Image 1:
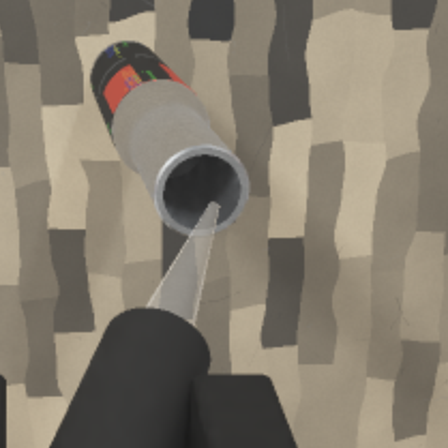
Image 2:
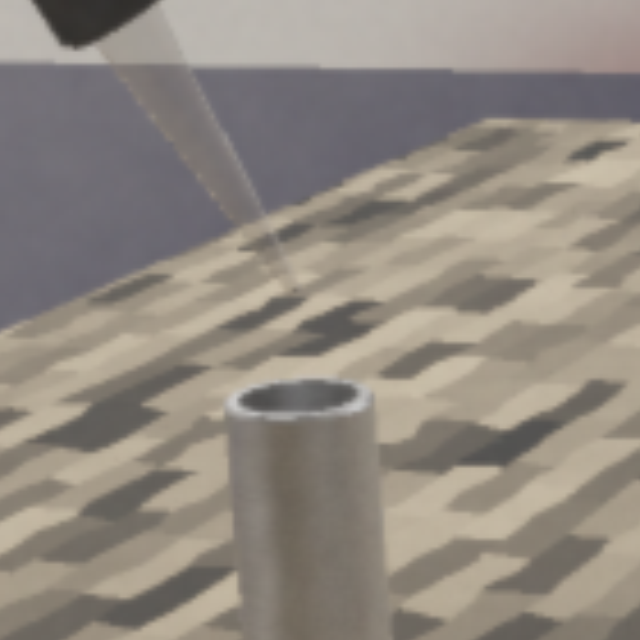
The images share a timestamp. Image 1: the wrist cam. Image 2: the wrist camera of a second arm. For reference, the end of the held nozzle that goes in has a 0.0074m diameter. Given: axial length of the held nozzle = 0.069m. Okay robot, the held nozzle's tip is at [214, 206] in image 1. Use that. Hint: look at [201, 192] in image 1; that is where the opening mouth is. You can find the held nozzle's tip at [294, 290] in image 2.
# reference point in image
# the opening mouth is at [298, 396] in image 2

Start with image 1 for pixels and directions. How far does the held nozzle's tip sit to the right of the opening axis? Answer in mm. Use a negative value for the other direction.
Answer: 0

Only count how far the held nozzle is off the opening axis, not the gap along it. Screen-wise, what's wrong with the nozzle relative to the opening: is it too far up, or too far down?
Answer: It's too far up on the screen.

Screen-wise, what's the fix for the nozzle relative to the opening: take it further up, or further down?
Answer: Take it further down on the screen.

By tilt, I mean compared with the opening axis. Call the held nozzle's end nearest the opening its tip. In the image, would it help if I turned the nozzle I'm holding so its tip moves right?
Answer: No

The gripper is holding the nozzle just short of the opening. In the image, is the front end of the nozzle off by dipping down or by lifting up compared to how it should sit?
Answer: up

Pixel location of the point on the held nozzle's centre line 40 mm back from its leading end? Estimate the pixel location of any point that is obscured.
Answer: [139, 393]

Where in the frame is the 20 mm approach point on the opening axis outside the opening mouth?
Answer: [228, 233]

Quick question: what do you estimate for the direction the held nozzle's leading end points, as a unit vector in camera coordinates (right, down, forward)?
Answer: [0.37, -0.60, 0.71]

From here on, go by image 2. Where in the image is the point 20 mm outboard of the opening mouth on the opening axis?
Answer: [283, 198]

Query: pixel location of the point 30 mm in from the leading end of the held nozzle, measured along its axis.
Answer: [131, 31]

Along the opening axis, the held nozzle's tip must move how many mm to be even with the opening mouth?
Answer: 11 mm

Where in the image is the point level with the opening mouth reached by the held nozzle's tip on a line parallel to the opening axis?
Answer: [302, 394]

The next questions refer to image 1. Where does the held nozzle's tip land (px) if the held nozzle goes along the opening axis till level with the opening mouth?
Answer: [200, 186]
